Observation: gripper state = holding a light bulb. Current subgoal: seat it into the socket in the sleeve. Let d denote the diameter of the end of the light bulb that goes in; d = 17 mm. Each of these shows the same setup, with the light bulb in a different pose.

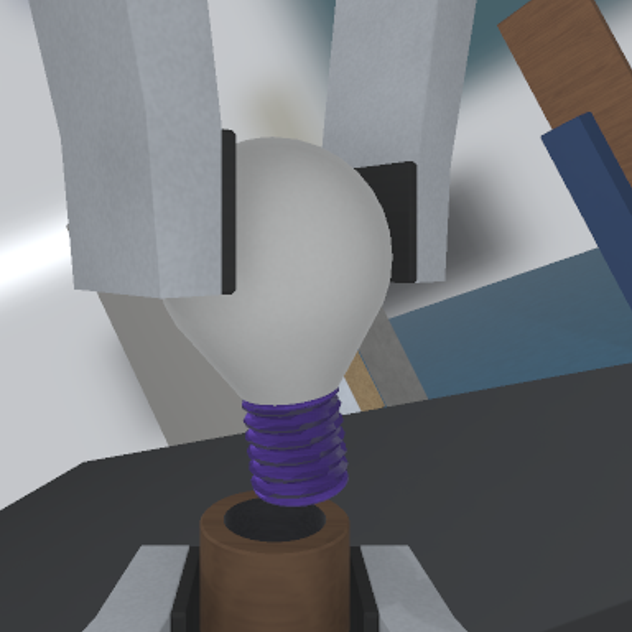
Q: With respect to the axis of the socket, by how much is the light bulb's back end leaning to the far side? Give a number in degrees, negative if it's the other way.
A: -6
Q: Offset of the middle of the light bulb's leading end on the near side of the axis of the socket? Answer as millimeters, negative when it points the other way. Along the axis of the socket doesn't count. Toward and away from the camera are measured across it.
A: 3.6
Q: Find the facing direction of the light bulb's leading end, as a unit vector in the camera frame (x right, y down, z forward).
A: [0.12, 0.99, 0.09]
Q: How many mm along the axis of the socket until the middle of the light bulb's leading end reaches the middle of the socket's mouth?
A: 7.5 mm

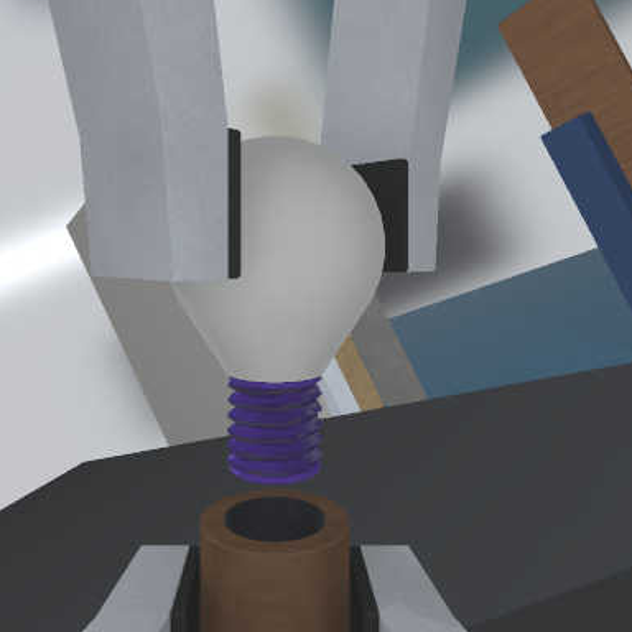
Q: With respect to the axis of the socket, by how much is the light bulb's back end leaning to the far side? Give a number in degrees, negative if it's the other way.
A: 0
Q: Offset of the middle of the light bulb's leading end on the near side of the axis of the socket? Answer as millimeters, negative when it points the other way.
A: 0.0
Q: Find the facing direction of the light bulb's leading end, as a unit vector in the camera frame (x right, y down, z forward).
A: [0.00, 1.00, 0.00]
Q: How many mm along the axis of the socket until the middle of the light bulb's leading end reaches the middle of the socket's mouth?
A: 8.8 mm

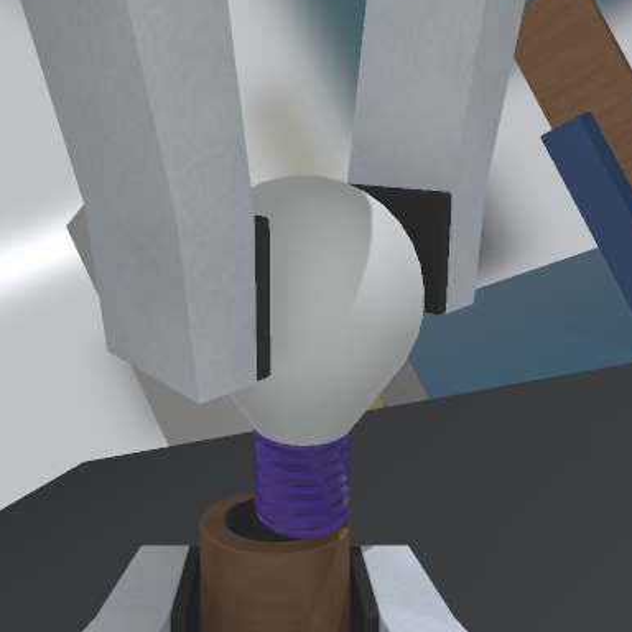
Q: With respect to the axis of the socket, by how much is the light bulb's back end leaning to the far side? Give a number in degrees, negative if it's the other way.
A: -12
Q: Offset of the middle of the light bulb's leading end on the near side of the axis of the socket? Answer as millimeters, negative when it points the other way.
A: 0.4
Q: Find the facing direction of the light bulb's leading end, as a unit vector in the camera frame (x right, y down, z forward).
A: [0.01, 0.98, 0.20]
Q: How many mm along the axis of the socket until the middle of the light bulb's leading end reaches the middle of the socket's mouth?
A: 1.7 mm

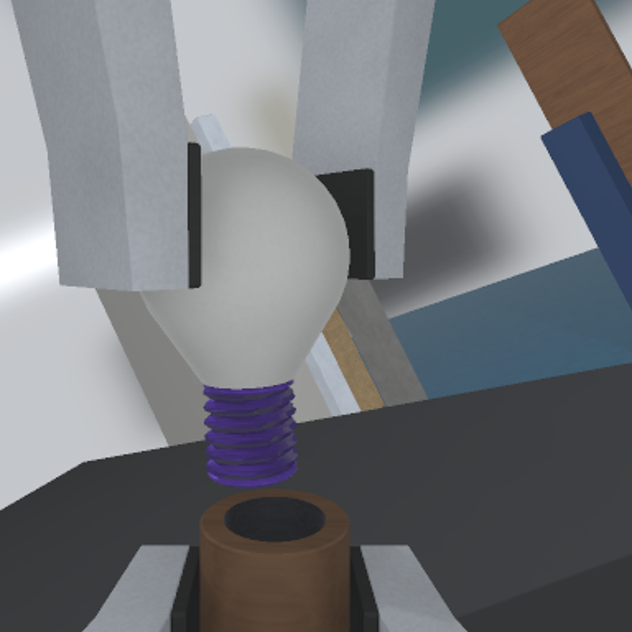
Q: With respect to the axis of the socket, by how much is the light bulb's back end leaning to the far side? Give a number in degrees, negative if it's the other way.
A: 0
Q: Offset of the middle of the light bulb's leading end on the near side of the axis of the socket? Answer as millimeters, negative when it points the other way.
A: -2.8
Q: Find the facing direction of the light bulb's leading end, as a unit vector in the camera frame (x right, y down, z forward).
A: [0.05, 1.00, 0.00]
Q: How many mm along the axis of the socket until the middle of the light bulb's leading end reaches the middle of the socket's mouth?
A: 7.2 mm

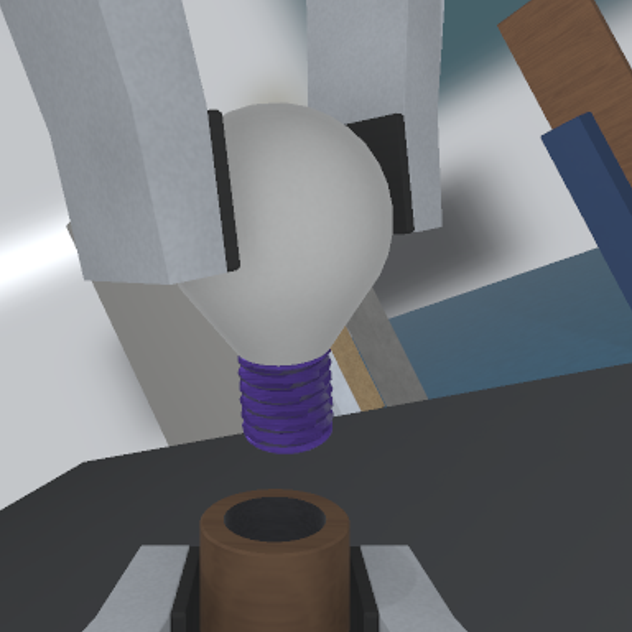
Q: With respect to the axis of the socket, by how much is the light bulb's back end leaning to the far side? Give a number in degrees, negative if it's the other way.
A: -15
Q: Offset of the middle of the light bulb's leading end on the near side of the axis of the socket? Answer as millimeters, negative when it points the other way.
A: -4.1
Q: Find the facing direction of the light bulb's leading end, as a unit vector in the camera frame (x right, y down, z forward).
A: [0.06, 0.96, 0.26]
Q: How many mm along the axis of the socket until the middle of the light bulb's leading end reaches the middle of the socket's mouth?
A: 14.3 mm

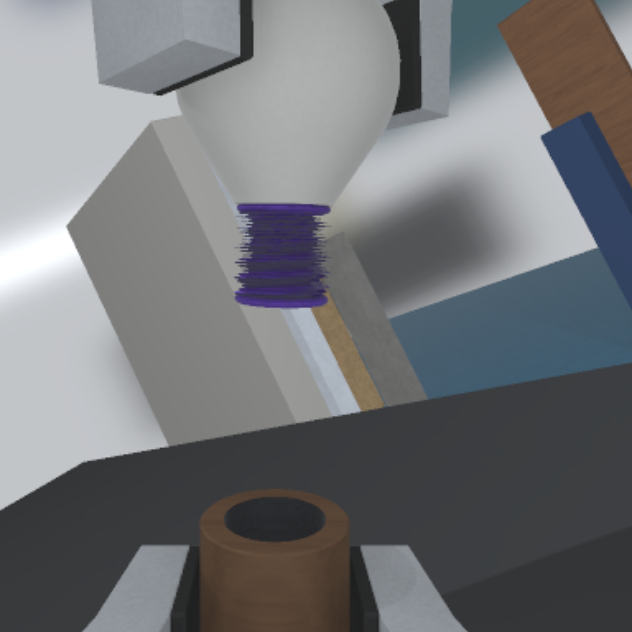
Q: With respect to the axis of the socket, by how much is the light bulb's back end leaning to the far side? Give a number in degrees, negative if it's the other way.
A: -2
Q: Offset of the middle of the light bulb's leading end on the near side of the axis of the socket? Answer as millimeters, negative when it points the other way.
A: 1.2
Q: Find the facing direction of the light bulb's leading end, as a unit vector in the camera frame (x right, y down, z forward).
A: [-0.02, 1.00, 0.04]
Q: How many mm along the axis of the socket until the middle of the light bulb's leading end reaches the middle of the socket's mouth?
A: 38.2 mm

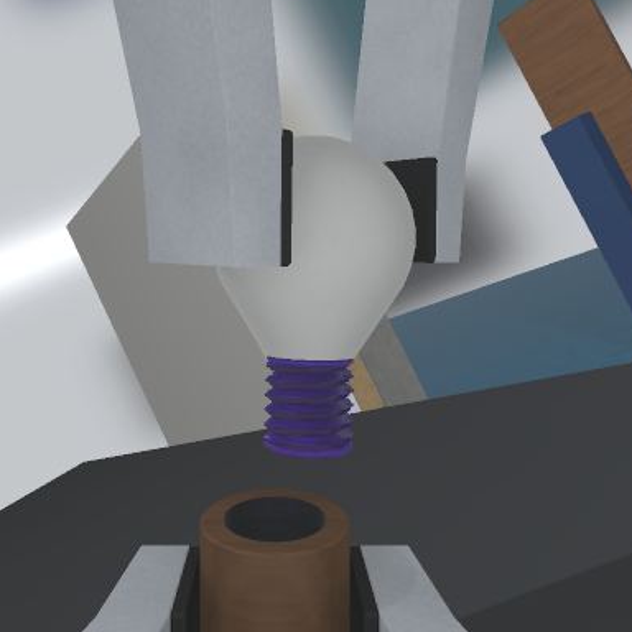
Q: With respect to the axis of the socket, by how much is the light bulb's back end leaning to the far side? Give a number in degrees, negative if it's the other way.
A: 4
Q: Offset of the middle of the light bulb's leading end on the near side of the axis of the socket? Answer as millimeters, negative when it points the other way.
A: -5.9
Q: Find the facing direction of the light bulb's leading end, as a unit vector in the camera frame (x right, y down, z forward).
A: [-0.03, 1.00, -0.07]
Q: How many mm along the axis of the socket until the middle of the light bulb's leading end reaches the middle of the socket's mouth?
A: 10.6 mm

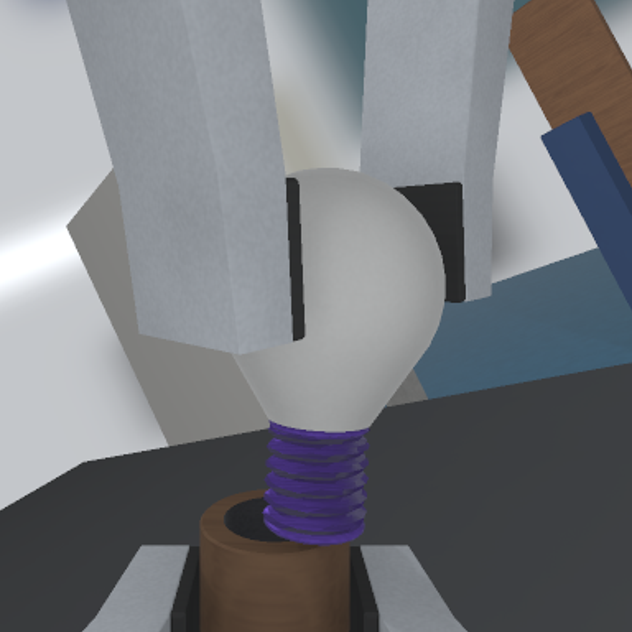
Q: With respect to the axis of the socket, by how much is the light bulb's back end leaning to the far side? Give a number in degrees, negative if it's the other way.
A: 3
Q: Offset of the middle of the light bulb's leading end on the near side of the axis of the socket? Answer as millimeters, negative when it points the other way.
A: 8.3
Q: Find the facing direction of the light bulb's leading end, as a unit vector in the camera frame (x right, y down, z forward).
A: [-0.05, 1.00, -0.06]
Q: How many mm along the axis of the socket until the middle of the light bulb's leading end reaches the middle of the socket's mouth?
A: 2.5 mm
